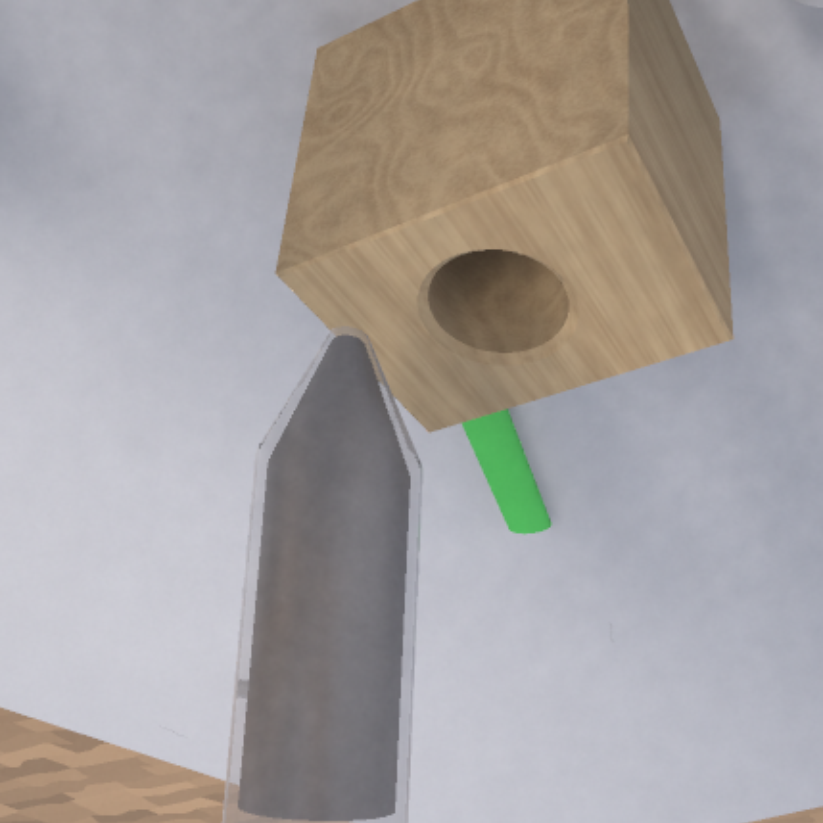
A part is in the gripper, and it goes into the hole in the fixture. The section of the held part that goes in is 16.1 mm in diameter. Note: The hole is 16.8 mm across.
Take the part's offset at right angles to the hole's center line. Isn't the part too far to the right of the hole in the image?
No
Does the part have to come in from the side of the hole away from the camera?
No
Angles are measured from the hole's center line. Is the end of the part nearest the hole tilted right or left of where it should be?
left
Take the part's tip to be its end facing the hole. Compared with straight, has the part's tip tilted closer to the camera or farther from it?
Closer to the camera.
